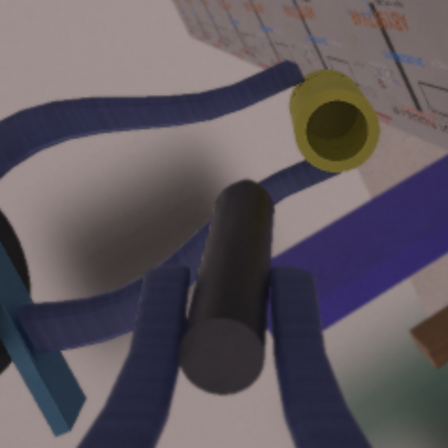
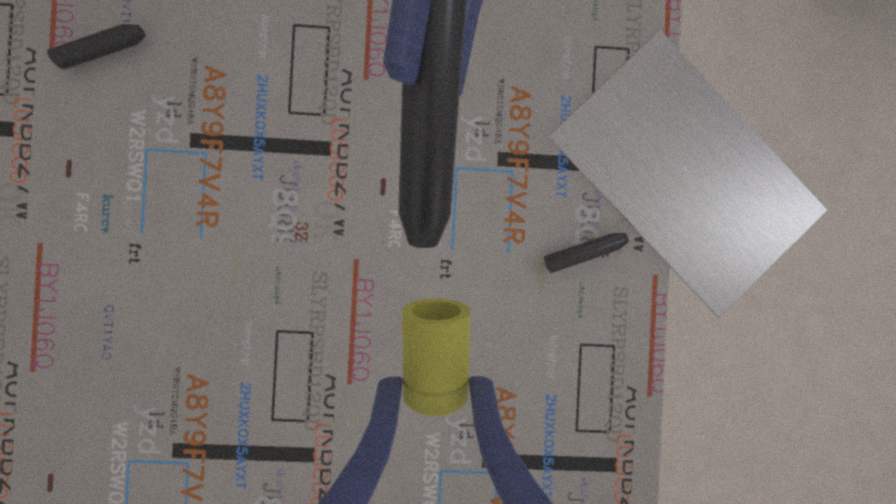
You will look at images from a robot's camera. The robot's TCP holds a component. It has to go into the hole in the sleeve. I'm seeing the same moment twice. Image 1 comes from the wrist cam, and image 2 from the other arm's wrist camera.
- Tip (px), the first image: (246, 194)
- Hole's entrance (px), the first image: (337, 131)
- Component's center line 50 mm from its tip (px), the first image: (222, 349)
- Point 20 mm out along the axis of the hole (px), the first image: (347, 155)
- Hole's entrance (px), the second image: (436, 310)
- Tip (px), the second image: (423, 243)
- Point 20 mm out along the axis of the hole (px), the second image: (436, 243)
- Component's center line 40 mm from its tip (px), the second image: (433, 46)
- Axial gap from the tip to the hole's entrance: 24.6 mm
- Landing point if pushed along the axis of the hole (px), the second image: (423, 344)
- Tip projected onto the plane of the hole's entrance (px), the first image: (248, 159)

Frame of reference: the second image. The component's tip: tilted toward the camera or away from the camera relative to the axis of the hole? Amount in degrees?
Away, 5°

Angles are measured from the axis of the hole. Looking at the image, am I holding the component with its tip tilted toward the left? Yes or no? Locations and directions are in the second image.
Yes

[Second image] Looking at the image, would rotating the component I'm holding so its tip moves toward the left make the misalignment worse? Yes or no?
Yes

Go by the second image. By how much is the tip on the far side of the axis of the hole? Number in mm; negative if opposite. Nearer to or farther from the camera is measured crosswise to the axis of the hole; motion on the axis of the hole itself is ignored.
-21.8

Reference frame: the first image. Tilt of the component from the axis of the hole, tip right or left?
Right

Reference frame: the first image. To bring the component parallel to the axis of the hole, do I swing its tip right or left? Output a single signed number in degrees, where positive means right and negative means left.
-4

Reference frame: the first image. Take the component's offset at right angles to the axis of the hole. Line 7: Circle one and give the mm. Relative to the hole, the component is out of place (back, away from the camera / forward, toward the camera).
Back, away from the camera, 3.0 mm

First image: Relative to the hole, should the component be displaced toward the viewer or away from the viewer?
Toward the viewer
